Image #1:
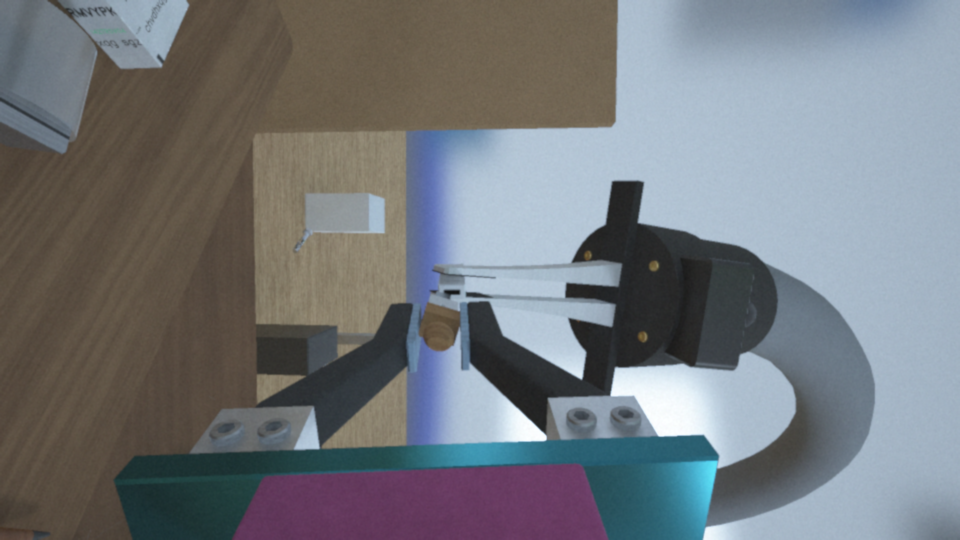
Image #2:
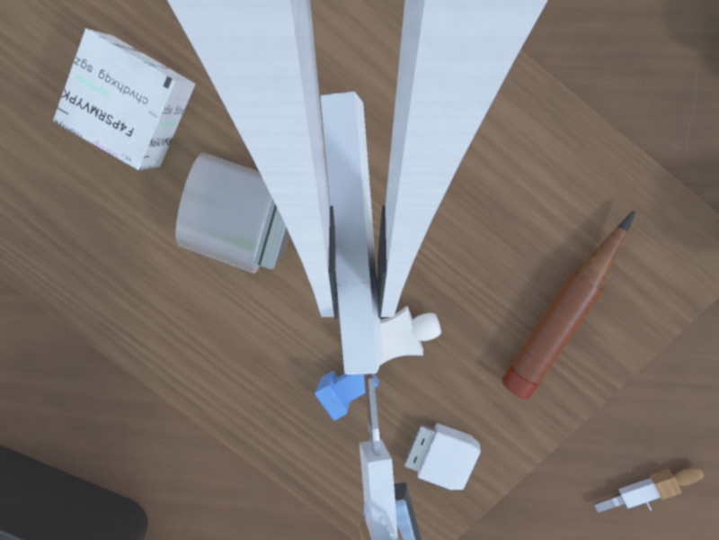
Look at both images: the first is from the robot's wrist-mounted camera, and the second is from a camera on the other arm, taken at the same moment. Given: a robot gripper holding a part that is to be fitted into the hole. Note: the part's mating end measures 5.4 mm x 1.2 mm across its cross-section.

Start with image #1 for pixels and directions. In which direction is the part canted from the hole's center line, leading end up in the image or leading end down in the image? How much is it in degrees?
0.0°
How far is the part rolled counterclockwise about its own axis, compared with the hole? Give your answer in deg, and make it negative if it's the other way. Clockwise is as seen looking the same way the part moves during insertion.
-18.1
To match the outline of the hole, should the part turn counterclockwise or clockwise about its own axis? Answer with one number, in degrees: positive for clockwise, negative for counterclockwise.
-18.1
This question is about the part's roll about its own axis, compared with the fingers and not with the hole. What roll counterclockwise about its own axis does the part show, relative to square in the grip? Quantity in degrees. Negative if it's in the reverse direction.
-18.1
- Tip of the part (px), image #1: x=443, y=294
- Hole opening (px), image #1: x=451, y=292
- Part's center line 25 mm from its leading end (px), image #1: x=441, y=311
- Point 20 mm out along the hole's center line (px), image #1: x=451, y=305
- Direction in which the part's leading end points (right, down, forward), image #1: [-0.05, -0.17, 0.98]
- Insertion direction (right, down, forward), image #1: [-0.05, -0.17, 0.98]
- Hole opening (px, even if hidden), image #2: x=364, y=366
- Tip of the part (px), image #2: x=368, y=374
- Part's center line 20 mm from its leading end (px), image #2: x=376, y=471
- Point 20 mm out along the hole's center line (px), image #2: x=373, y=466
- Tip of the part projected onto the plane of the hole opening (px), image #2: x=367, y=361
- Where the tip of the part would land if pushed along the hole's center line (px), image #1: x=443, y=292
